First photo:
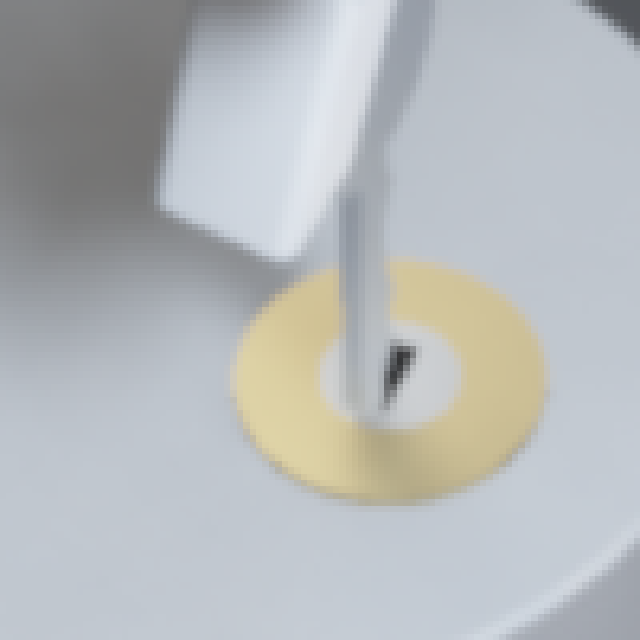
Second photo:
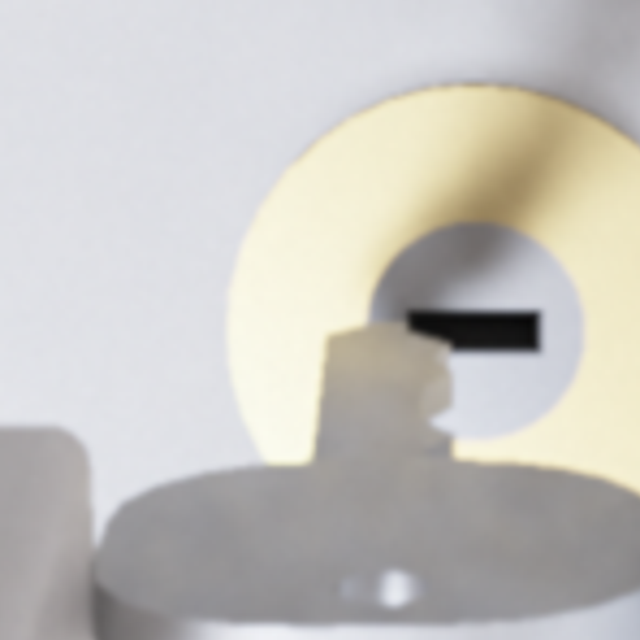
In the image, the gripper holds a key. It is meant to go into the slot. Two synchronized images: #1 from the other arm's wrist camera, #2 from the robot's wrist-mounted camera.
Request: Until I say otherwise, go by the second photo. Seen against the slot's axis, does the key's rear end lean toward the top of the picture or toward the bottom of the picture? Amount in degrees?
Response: 1 deg up
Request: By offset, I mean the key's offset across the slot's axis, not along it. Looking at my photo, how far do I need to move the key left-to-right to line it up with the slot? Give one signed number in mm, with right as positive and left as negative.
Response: +5.1 mm
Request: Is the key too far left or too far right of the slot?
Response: left
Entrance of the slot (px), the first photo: [390, 375]
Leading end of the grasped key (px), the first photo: [369, 404]
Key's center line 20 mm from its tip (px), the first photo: [367, 250]
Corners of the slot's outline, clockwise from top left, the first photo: [393, 340], [419, 348], [387, 410], [360, 401]
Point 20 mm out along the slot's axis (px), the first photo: [386, 230]
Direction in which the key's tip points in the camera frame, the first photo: [-0.01, 0.65, 0.76]
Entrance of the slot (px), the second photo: [475, 331]
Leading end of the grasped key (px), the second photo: [388, 338]
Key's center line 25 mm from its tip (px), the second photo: [386, 450]
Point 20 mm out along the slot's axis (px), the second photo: [464, 419]
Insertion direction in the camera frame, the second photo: [0.00, -0.09, 1.00]
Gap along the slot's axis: 0.0015 m
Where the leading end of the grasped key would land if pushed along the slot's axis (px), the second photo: [389, 332]
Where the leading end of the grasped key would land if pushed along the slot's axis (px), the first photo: [369, 414]
